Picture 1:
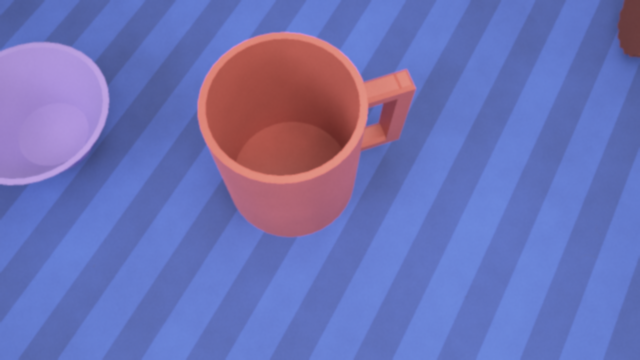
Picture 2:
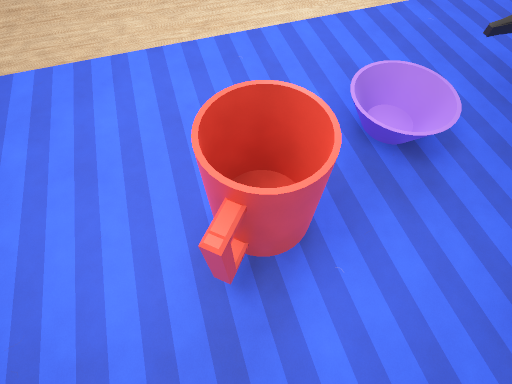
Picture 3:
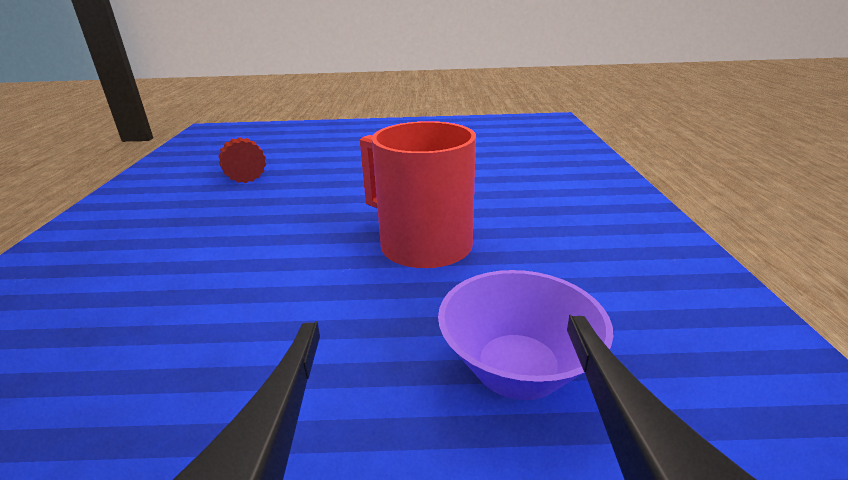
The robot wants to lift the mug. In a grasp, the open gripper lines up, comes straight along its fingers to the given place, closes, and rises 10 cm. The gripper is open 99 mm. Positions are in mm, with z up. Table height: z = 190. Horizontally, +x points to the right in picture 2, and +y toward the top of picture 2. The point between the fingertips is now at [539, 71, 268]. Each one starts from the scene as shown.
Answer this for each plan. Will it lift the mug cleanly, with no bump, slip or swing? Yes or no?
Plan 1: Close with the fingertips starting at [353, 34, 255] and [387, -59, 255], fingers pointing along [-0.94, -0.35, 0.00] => No
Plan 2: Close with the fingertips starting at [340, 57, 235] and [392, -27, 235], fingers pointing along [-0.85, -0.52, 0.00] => No
